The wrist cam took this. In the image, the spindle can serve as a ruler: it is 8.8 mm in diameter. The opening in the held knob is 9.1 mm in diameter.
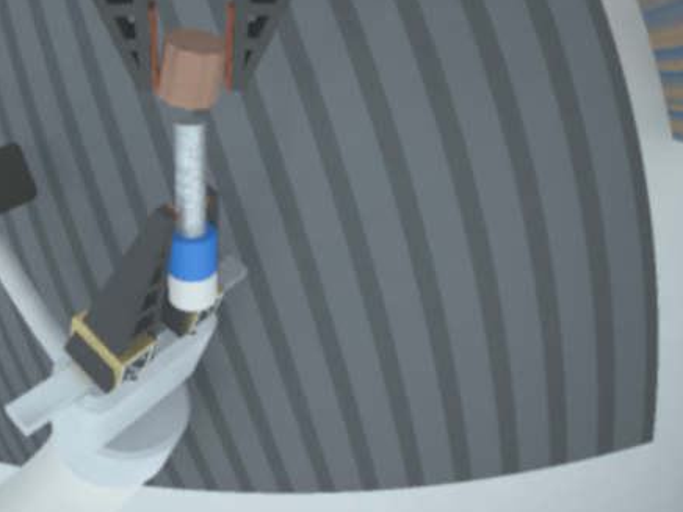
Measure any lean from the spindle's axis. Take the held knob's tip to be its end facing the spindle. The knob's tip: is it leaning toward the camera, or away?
away
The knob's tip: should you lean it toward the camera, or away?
toward
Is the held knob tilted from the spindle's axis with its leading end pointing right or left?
Left
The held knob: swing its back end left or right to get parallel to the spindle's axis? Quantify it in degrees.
10° left
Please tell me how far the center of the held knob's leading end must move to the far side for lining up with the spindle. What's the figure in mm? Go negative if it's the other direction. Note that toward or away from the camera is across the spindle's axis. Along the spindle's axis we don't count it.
1.1
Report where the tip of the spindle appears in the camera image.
(190, 121)
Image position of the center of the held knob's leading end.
(186, 93)
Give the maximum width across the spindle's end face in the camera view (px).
32
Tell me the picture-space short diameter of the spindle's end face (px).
9
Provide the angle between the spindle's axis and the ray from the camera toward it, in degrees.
73
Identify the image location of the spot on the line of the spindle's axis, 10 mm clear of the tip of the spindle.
(189, 86)
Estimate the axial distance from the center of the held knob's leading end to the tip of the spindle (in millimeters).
8.3
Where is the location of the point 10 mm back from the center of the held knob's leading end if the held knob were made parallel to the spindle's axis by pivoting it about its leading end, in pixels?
(186, 57)
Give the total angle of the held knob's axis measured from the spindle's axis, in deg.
18
